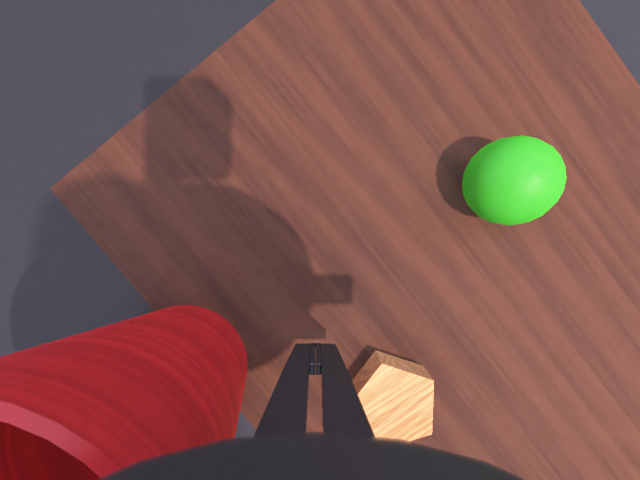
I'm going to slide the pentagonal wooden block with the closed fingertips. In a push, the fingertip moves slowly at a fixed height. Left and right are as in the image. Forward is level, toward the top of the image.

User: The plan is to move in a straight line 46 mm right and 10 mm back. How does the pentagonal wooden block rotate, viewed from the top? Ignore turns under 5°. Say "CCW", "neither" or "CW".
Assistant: CW

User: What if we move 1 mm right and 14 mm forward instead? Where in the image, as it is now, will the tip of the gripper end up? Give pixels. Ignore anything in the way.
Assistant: (318, 318)

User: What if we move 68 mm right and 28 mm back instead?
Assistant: (456, 403)

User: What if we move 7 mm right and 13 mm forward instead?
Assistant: (330, 320)
